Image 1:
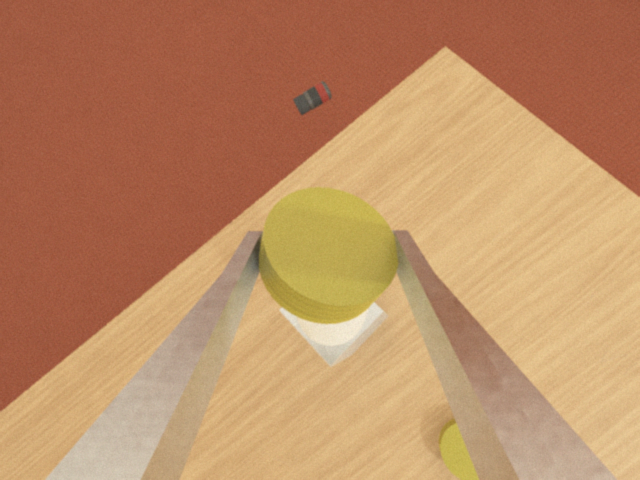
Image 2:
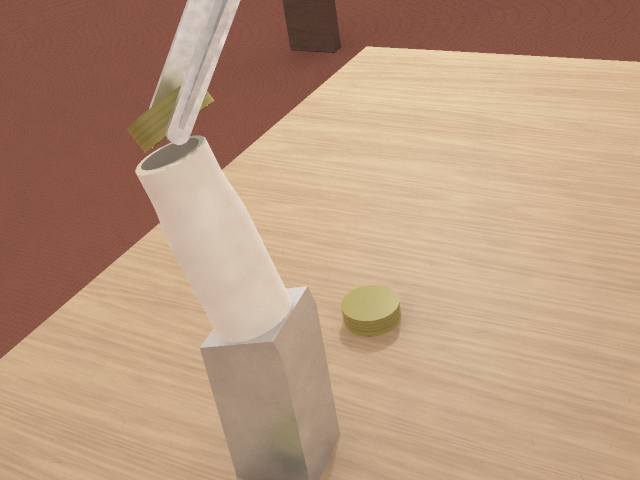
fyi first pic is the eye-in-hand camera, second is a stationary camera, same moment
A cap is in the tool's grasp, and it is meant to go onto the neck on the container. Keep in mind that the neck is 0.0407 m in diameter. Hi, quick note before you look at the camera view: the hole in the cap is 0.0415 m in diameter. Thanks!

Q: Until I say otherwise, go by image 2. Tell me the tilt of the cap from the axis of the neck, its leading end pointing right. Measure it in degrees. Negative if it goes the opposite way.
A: 11
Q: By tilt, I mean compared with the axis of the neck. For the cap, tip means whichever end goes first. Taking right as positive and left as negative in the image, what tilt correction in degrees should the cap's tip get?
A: -11°
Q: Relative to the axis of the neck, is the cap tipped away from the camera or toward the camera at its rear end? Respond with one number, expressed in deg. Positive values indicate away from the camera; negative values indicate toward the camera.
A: 15
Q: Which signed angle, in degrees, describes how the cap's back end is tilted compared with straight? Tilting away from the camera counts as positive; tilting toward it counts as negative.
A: +15°
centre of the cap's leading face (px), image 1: [321, 263]
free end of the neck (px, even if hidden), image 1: [328, 247]
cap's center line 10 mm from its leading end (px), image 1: [329, 249]
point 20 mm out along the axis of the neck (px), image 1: [327, 225]
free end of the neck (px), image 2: [169, 153]
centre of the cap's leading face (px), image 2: [179, 126]
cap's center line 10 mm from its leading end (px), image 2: [167, 111]
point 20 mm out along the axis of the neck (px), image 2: [152, 120]
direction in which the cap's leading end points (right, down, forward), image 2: [0.59, 0.78, 0.19]
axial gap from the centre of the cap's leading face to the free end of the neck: 10.8 mm
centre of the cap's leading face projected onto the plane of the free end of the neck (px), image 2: [189, 145]
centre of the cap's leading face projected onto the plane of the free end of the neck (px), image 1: [322, 273]
